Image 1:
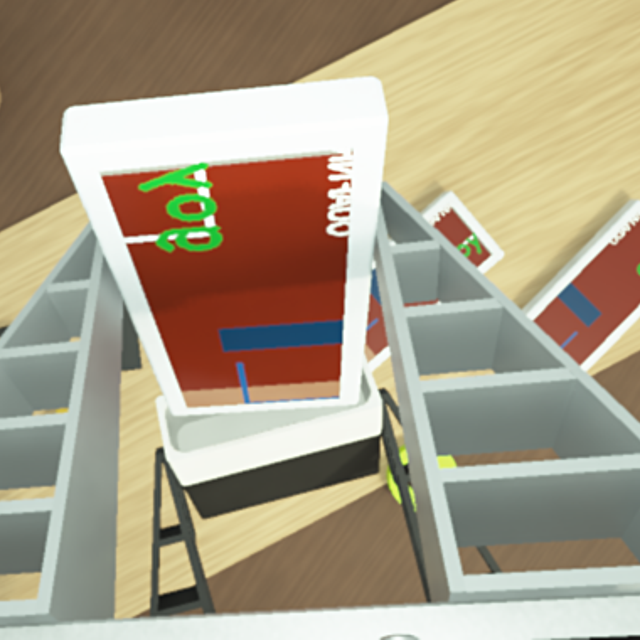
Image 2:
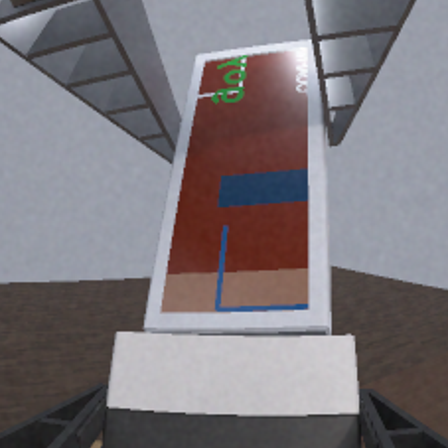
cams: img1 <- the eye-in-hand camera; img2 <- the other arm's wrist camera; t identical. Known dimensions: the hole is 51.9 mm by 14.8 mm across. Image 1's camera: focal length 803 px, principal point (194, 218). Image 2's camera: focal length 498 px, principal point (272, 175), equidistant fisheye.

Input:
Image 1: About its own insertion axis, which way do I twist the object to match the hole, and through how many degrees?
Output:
Counterclockwise, through 11 degrees.
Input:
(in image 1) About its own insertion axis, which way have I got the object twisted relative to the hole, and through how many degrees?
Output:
Clockwise, through 11 degrees.
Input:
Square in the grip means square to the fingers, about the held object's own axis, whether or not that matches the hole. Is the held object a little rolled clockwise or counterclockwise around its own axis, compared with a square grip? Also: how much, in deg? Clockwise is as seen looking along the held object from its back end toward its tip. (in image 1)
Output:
0°
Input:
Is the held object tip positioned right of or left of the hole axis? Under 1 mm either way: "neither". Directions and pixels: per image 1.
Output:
neither
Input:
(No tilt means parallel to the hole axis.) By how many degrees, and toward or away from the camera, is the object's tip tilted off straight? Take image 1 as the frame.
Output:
3 degrees, away from the camera.
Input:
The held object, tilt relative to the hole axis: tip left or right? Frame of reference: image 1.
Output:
Left
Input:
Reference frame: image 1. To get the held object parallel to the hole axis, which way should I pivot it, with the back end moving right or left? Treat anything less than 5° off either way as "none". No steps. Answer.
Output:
none
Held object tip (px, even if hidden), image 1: (262, 393)
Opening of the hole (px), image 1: (265, 401)
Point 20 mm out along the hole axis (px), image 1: (257, 366)
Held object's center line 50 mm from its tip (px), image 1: (247, 297)
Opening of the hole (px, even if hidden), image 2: (235, 349)
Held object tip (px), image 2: (234, 337)
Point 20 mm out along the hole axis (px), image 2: (238, 276)
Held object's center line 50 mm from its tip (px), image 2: (247, 174)
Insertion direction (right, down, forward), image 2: [0.00, 0.77, -0.64]
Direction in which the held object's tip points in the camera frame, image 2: [-0.04, 0.80, -0.60]
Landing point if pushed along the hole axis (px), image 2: (234, 350)
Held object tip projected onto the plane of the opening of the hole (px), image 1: (264, 398)
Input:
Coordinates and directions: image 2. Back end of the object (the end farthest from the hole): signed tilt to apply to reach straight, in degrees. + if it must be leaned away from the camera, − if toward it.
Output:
3°
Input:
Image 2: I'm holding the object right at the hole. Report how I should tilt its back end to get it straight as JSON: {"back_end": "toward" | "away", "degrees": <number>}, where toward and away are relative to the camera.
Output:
{"back_end": "away", "degrees": 3}
